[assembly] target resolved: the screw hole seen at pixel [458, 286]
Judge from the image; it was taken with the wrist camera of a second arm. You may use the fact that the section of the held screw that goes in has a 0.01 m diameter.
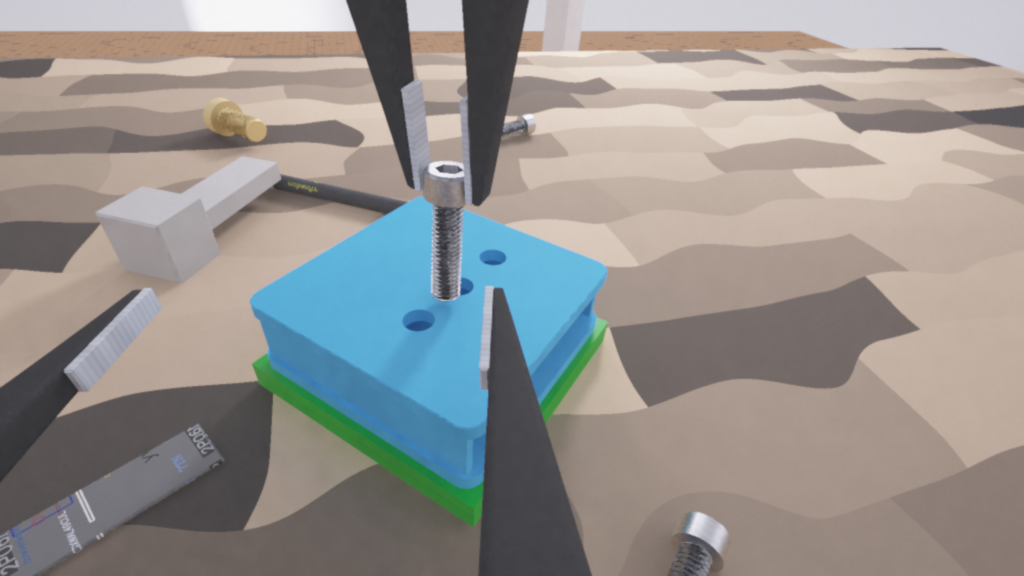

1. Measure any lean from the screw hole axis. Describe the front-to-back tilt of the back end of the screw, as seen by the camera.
Leaning away from the camera

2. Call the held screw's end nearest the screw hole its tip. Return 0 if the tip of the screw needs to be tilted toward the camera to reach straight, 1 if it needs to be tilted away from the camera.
1

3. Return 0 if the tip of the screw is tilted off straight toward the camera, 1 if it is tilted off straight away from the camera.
0

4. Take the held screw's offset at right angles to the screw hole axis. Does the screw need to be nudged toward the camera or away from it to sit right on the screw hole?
Away from it

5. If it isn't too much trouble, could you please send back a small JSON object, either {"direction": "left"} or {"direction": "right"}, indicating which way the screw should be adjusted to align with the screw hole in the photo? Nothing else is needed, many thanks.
{"direction": "right"}

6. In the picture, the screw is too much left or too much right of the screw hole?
Too much left

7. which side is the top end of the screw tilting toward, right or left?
right

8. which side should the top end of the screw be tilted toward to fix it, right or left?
left

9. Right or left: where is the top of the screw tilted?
right
